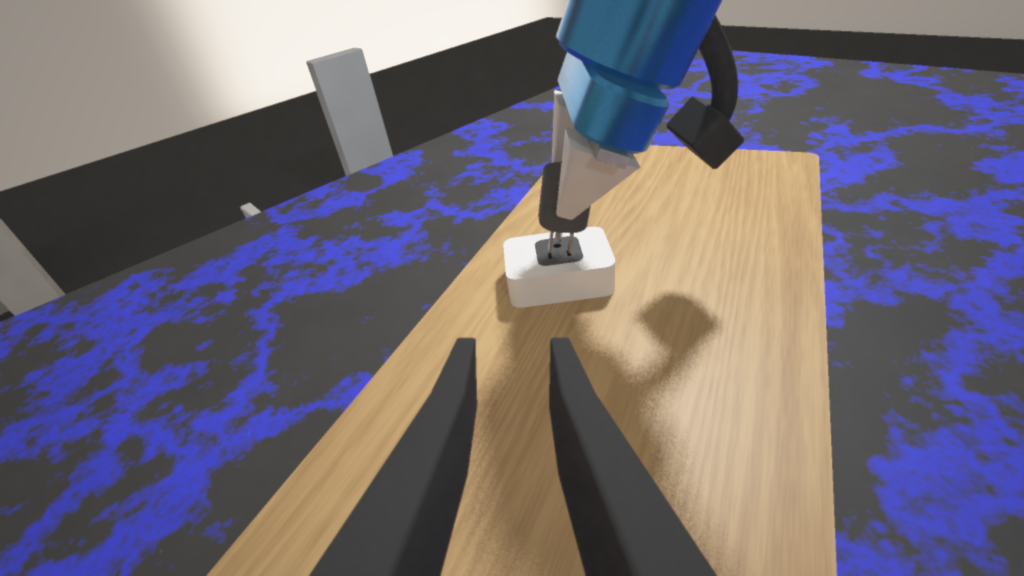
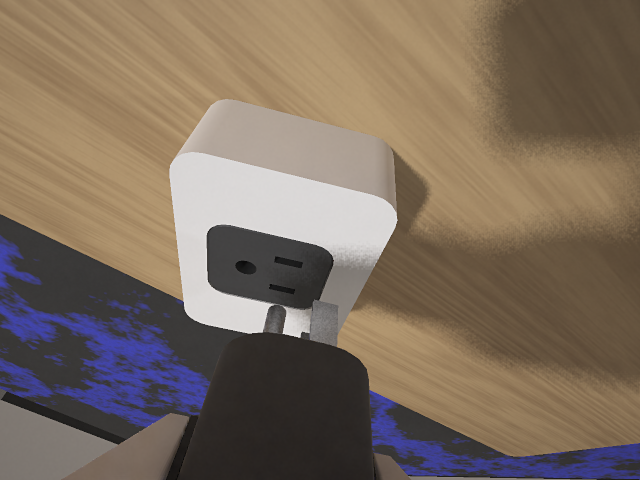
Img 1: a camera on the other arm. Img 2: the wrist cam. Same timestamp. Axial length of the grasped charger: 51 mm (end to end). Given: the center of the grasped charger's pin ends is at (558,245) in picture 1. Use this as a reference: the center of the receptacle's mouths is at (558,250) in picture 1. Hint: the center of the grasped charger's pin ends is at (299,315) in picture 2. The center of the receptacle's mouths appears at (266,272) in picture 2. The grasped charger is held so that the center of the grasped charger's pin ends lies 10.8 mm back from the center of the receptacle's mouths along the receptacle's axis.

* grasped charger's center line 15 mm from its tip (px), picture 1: (561,225)
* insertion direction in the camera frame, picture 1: [0.13, 0.79, 0.60]
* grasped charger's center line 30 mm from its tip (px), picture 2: (282,433)
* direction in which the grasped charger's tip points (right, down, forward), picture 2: [0.06, -0.58, 0.81]
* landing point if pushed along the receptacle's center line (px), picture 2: (305,282)
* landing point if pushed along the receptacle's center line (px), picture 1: (559,259)
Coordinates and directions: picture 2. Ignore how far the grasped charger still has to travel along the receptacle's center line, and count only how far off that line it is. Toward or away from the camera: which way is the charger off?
Away from the camera
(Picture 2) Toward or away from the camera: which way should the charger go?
Toward the camera
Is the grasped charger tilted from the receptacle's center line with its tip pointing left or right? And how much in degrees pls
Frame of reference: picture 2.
0 deg
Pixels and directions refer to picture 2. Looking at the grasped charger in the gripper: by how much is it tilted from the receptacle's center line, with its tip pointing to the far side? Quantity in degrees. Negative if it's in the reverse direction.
11
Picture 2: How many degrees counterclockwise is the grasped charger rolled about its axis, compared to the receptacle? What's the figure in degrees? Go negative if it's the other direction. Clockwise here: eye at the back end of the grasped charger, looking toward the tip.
-2
